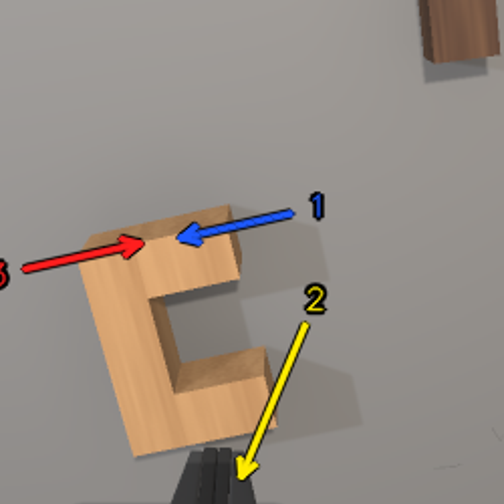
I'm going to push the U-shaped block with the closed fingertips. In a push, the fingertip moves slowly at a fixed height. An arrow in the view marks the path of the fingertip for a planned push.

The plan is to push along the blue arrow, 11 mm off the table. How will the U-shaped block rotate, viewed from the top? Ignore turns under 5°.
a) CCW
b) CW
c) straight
a
